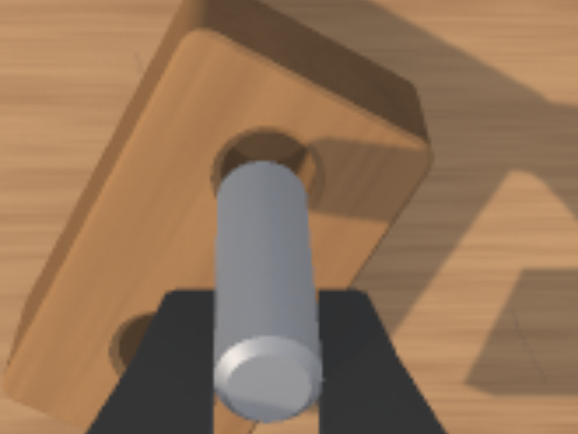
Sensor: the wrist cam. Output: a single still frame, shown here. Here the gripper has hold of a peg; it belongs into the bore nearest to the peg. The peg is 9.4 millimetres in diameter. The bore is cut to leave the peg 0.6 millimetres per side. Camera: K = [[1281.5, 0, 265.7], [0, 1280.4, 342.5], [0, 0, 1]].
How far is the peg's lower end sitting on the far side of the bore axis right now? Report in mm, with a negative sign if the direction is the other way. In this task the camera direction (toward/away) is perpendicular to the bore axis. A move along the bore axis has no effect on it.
-1
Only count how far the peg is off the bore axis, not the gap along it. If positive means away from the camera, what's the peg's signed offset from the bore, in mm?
-1 mm
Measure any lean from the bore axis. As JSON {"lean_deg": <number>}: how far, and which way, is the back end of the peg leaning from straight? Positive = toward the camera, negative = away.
{"lean_deg": -3}
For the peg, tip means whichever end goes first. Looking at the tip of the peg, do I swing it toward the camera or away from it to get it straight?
Away
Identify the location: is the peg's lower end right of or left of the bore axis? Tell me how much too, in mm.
1 mm left
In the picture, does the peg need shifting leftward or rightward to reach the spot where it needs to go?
It needs shifting rightward.
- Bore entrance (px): [268, 179]
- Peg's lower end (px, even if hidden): [261, 196]
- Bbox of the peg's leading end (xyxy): [227, 166, 295, 225]
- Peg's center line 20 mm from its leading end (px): [265, 301]
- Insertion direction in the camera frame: [0.00, -0.55, 0.83]
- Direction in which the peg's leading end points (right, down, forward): [-0.02, -0.59, 0.81]
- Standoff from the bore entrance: 6 mm
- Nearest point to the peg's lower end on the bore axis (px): [268, 205]
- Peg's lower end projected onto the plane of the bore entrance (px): [261, 169]
